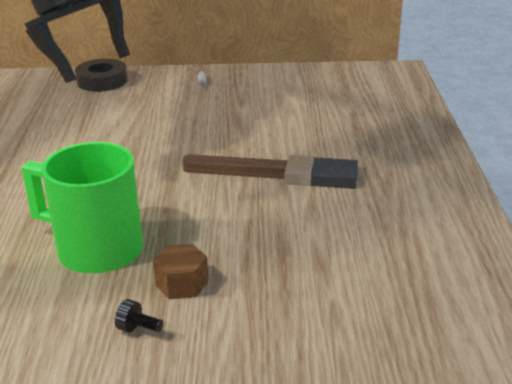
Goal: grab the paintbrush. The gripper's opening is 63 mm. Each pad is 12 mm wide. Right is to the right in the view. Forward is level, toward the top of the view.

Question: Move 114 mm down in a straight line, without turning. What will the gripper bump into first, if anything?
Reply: Nothing
